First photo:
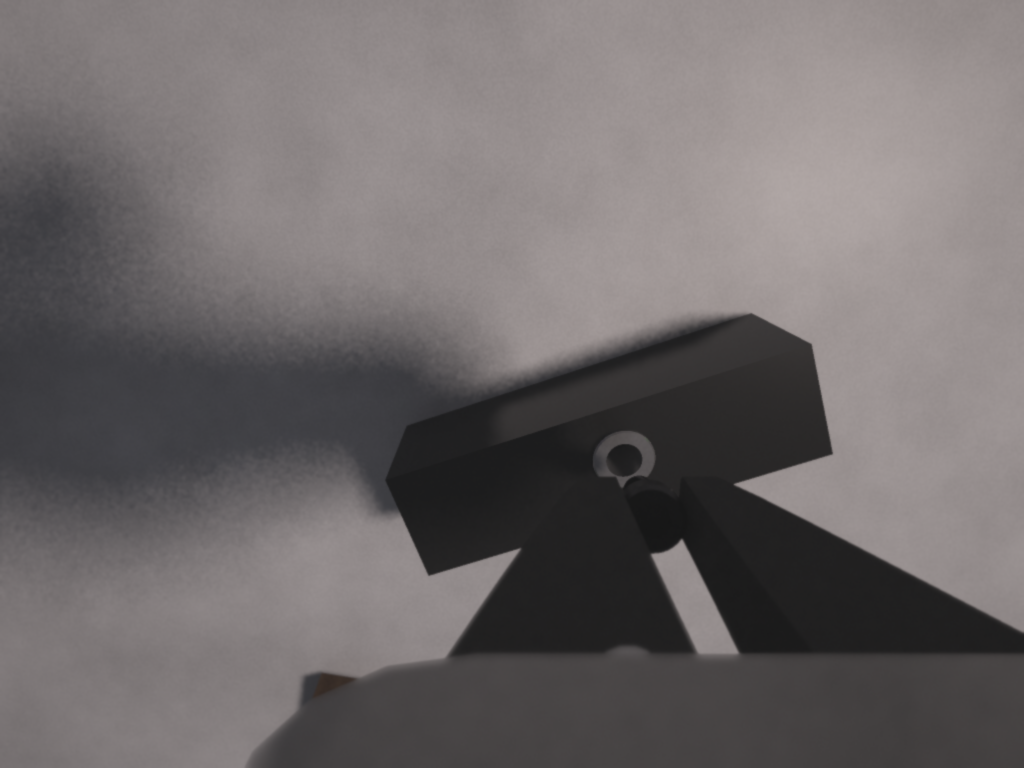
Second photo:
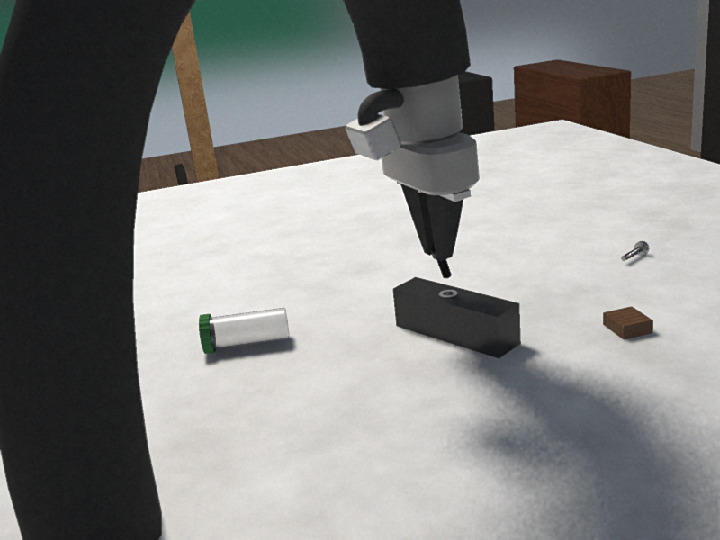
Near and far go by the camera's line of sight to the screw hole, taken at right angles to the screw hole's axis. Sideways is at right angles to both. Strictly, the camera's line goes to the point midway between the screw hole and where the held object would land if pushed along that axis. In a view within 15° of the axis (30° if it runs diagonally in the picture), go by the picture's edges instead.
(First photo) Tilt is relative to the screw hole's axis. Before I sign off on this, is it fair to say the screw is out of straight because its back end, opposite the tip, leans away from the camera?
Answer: No
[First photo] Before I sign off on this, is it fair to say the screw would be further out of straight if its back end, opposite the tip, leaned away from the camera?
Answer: No
